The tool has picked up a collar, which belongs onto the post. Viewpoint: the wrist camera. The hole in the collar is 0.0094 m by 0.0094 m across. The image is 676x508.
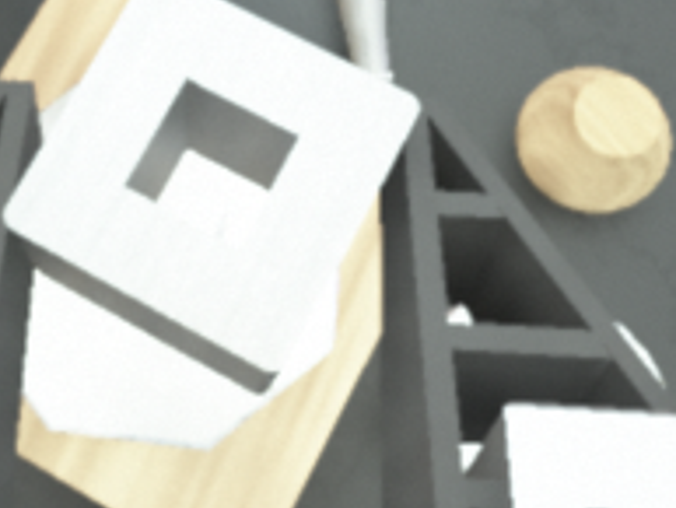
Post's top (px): (194, 217)
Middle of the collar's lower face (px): (209, 221)
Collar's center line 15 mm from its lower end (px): (211, 177)
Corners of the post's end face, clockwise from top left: (184, 185), (227, 208), (204, 250), (161, 226)
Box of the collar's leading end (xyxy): [32, 56, 384, 401]
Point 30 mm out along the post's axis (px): (194, 157)
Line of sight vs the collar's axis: 12.5°
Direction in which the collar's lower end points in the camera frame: [0.06, 0.30, 0.95]
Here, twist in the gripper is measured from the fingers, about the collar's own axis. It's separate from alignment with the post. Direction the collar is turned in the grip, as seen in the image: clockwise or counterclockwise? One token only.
clockwise
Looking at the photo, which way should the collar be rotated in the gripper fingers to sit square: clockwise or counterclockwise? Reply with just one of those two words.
counterclockwise
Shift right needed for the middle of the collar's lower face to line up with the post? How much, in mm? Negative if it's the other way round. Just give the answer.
-1.0
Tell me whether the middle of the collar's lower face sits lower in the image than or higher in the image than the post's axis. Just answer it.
Lower
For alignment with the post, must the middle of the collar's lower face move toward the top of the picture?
Yes
